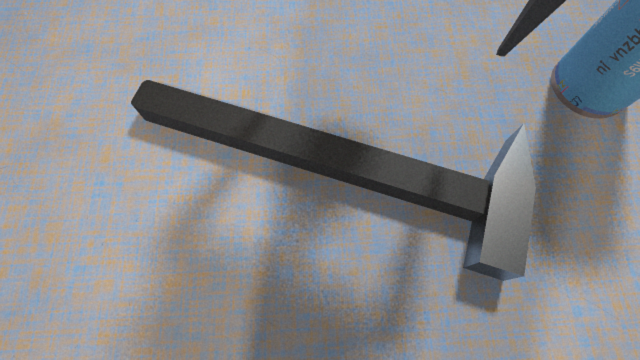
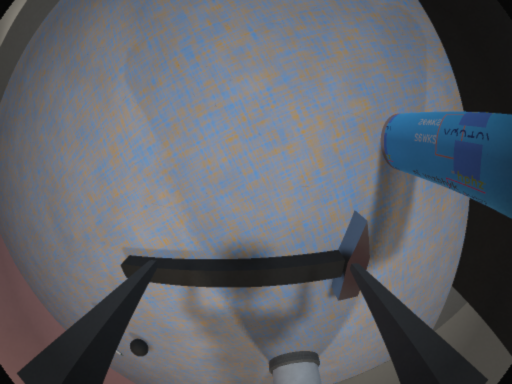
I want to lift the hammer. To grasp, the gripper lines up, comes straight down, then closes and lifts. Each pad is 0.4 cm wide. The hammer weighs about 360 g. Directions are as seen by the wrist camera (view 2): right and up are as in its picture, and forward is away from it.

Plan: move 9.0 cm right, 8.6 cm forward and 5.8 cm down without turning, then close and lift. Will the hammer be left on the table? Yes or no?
No

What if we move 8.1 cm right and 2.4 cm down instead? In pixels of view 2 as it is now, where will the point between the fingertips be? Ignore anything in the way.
[384, 294]

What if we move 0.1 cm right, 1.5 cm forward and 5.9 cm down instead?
[256, 336]

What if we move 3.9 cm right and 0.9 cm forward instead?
[324, 262]

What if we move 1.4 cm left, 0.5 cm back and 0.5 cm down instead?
[224, 283]
